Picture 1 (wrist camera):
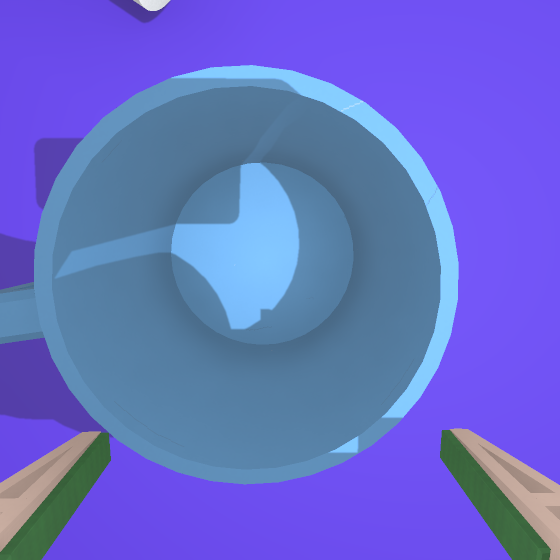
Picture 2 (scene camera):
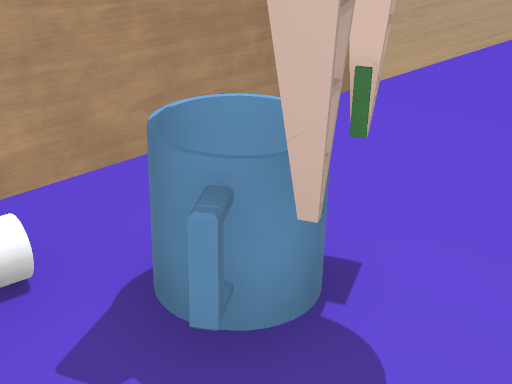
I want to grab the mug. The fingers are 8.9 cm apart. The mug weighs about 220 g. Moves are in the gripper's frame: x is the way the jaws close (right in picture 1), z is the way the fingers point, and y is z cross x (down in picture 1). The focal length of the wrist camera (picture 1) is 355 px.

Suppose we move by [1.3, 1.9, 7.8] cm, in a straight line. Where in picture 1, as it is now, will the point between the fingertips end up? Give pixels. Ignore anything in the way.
[303, 383]

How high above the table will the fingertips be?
-1.3 cm

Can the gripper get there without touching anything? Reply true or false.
false
